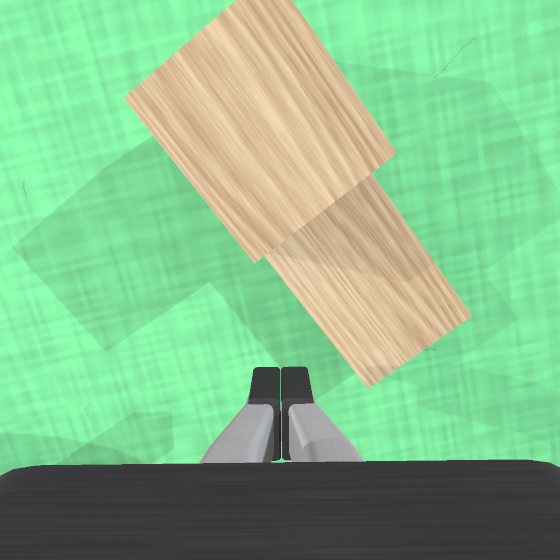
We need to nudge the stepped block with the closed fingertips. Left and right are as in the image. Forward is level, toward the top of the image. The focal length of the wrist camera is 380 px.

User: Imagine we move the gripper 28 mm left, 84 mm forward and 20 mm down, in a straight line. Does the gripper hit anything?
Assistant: Yes

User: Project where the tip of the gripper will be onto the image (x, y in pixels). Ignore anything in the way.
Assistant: (198, 135)

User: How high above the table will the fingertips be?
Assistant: 24 mm
